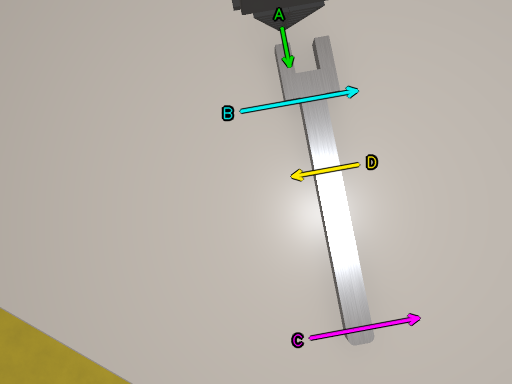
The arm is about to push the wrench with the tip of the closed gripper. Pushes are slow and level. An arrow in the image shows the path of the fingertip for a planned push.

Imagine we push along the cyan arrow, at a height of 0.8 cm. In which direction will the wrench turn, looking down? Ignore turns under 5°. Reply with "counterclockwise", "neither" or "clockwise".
clockwise
